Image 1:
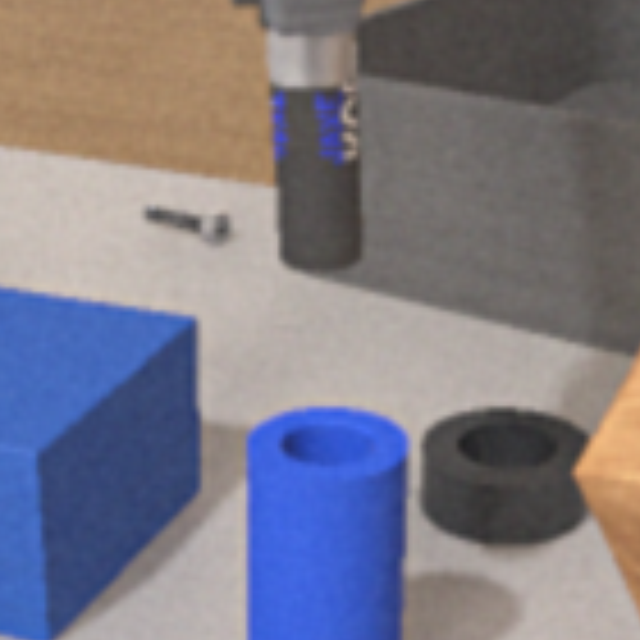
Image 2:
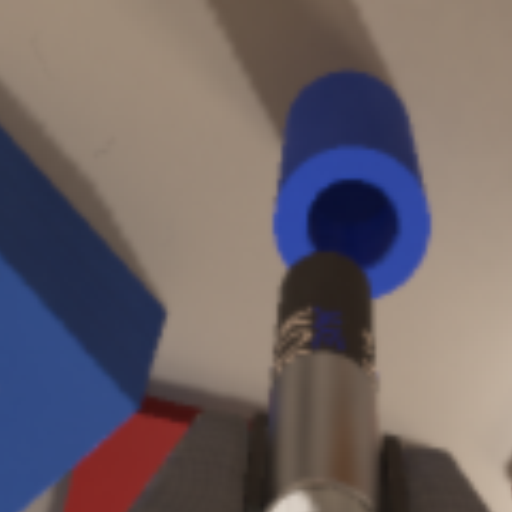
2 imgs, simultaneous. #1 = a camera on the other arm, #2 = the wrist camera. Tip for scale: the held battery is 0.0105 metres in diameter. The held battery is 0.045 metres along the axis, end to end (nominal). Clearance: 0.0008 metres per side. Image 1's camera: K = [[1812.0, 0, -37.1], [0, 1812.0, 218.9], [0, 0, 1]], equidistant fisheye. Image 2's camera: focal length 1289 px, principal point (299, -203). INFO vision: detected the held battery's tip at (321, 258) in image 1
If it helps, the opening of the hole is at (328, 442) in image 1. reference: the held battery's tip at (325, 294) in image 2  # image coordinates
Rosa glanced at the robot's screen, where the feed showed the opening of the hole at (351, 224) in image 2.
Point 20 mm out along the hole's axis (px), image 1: (328, 295)
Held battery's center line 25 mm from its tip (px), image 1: (312, 62)
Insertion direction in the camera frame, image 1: [0.07, 0.94, 0.33]
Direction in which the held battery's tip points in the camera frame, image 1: [0.11, 0.94, 0.33]
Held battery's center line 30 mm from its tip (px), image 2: (322, 444)
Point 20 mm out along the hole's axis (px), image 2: (354, 287)
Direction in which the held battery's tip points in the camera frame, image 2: [0.03, -0.07, 1.00]
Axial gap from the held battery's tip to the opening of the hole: 23.6 mm
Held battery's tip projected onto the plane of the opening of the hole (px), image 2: (326, 219)
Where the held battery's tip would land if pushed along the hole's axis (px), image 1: (321, 430)

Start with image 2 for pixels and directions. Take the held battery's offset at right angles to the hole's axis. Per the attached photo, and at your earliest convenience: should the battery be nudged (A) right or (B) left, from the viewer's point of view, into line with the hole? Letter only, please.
A

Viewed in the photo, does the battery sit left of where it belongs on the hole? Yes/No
Yes

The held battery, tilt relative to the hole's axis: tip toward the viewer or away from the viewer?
Toward

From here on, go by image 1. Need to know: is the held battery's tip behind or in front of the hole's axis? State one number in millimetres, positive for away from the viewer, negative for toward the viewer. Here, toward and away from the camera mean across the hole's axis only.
3.3

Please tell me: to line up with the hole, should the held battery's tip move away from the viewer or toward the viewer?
Toward
